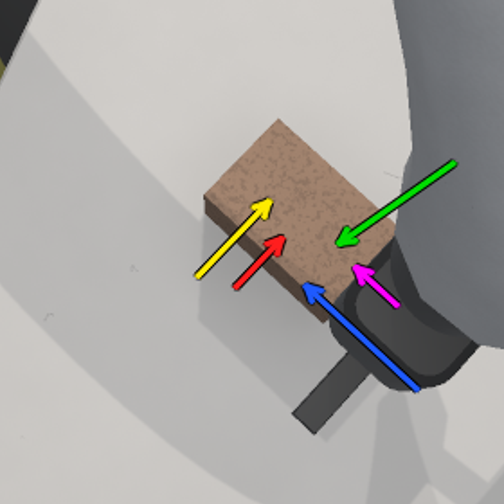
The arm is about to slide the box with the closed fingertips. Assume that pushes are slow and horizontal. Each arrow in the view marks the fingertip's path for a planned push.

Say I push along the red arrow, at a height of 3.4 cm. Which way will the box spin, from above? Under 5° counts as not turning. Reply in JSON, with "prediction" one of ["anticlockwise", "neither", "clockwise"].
{"prediction": "neither"}
